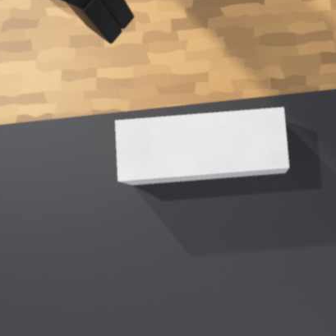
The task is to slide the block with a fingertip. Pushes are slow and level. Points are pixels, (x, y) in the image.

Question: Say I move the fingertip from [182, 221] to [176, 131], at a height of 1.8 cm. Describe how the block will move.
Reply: It slides, and turns clockwise by about 35° (seen from above).

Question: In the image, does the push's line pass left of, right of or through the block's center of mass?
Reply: Left of it

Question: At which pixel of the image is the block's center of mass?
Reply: [204, 148]
